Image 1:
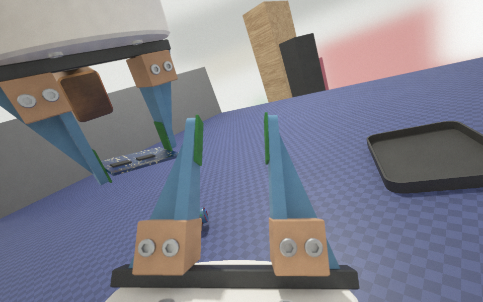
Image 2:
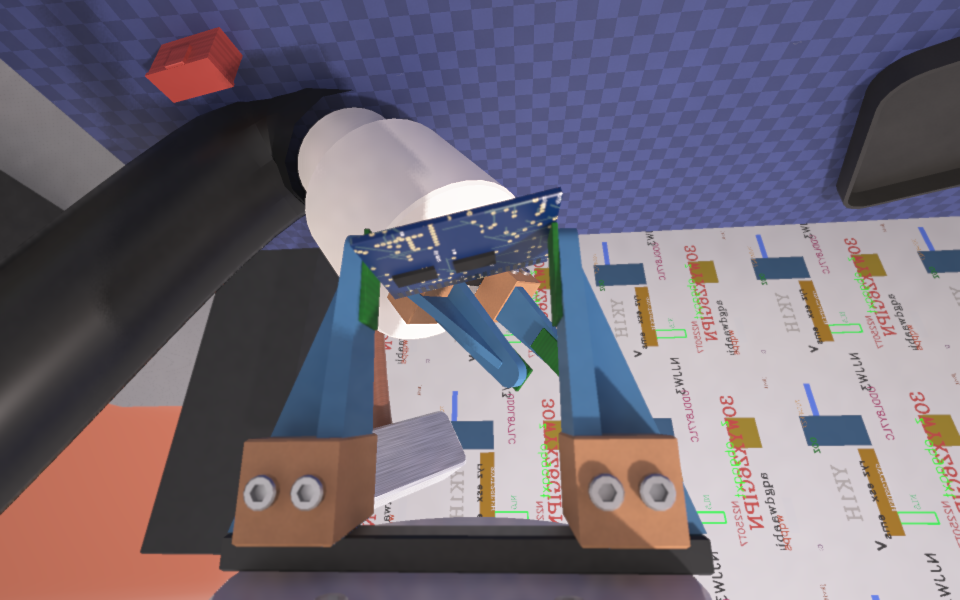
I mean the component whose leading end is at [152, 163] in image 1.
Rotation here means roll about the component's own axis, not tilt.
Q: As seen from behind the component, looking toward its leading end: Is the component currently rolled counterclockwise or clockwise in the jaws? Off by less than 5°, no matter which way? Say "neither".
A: counterclockwise
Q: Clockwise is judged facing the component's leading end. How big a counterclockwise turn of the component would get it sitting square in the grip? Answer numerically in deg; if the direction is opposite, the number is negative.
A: +13
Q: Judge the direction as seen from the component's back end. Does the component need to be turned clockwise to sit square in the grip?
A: yes
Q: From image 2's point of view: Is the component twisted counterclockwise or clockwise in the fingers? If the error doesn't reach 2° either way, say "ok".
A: counterclockwise
